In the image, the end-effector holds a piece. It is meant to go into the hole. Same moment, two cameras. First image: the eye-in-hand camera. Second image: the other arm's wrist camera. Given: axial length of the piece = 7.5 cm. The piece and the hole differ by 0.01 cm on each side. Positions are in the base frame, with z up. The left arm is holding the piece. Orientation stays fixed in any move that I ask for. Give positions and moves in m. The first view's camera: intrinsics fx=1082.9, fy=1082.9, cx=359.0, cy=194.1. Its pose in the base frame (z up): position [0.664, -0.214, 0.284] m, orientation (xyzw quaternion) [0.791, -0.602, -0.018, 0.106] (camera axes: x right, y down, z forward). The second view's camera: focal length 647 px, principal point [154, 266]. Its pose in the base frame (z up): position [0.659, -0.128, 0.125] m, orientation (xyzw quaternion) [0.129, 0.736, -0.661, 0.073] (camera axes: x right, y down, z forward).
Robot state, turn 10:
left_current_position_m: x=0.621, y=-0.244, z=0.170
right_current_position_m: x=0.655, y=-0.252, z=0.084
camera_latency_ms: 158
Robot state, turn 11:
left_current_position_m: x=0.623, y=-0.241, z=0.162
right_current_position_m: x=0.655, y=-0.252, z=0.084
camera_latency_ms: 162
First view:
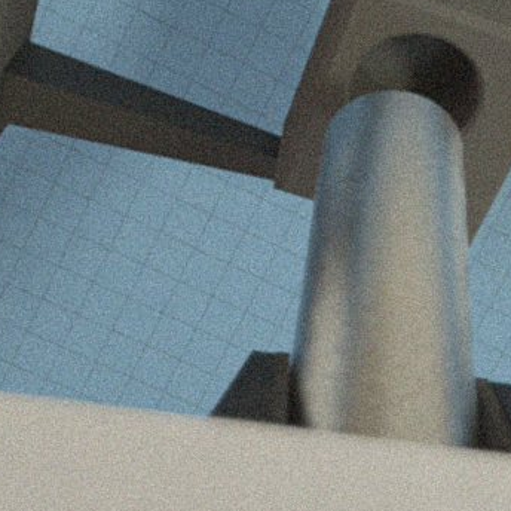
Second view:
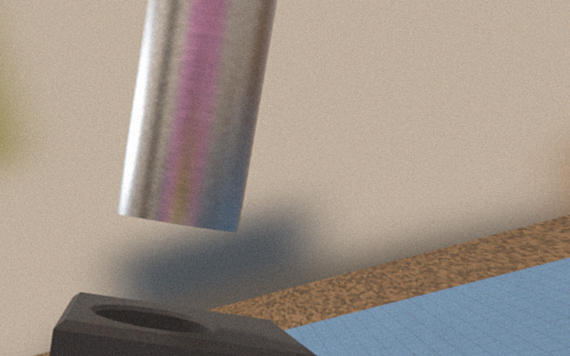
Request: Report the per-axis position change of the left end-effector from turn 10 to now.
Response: x=0.002, y=0.003, z=-0.008
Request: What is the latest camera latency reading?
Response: 162 ms
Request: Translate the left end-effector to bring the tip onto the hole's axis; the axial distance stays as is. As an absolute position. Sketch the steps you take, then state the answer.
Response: Now at x=0.623, y=-0.241, z=0.162
Move by x=0.001, y=-0.004, z=0.000
x: 0.623 + 0.001 = 0.624
y: -0.241 - 0.004 = -0.245
z: 0.162 + 0.000 = 0.162
Answer: x=0.624, y=-0.245, z=0.162
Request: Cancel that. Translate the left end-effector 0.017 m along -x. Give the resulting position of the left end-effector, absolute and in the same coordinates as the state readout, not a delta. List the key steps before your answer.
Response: Now at x=0.623, y=-0.241, z=0.162
Move by x=-0.017, y=0.000, z=0.000
x: 0.623 - 0.017 = 0.606
y: -0.241 + 0.000 = -0.241
z: 0.162 + 0.000 = 0.162
Answer: x=0.606, y=-0.241, z=0.162
